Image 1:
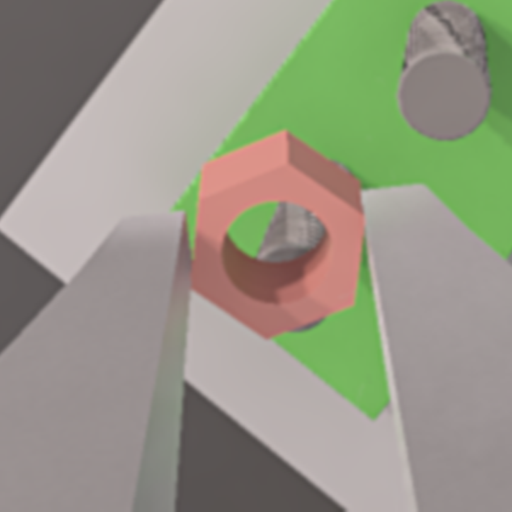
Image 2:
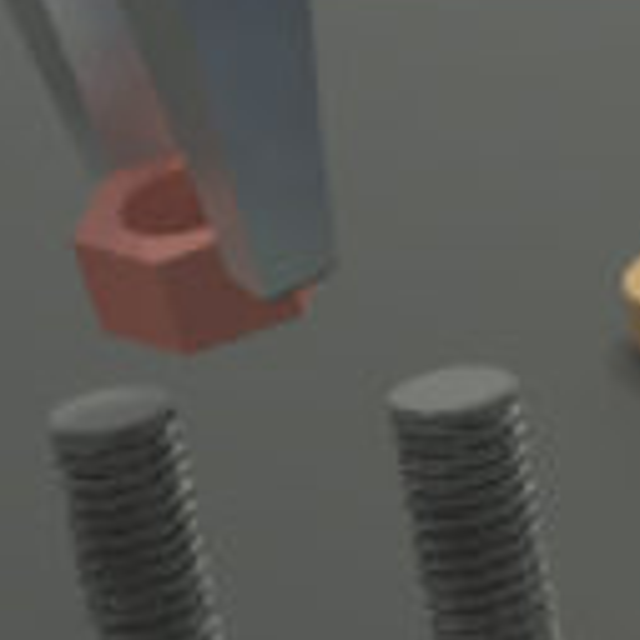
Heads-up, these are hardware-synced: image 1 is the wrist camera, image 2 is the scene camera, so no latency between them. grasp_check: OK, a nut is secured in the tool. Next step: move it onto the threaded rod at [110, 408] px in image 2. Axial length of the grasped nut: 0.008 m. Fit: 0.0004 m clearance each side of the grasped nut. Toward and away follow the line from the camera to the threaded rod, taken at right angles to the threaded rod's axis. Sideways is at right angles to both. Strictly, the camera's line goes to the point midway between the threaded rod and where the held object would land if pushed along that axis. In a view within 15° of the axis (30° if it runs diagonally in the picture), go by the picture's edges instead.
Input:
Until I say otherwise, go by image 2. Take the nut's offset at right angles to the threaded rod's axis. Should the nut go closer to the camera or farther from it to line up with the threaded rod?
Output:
Closer
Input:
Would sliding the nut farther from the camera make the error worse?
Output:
Yes
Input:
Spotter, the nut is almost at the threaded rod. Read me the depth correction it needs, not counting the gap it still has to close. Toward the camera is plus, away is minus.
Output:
+3.4 mm
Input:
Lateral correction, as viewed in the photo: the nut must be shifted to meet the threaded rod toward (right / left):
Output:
Left
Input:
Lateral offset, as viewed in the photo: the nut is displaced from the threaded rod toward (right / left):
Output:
Right
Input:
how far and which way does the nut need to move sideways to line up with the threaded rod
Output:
9.7 mm left
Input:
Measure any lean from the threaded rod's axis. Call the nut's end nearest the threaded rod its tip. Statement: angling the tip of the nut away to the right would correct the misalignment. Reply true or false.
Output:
false
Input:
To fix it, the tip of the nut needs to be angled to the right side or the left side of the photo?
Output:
It needs to be angled to the left side.
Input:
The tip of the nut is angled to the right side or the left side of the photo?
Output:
It is angled to the right side.
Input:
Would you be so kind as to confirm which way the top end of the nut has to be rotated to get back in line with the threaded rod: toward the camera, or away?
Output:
Away
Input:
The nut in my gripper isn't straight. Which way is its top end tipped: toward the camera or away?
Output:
Toward the camera.
